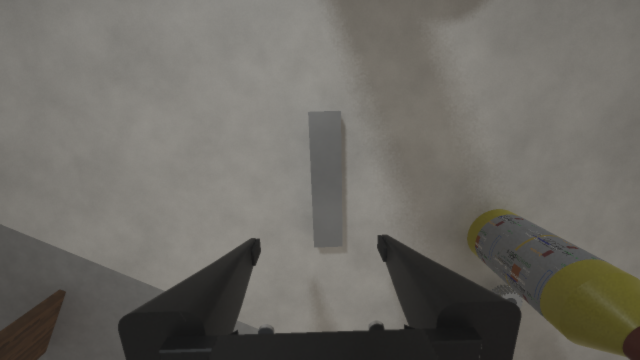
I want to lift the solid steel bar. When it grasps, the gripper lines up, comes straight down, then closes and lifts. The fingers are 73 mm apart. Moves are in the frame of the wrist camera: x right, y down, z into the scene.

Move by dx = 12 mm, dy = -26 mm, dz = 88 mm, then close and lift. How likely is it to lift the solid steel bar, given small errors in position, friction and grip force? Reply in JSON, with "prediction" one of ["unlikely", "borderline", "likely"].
{"prediction": "likely"}

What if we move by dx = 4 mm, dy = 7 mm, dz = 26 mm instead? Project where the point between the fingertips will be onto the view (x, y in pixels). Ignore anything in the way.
[324, 244]

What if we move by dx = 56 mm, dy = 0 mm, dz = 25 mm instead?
[397, 234]

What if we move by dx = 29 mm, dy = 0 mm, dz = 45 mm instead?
[355, 229]

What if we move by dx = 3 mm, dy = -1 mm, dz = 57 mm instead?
[323, 226]
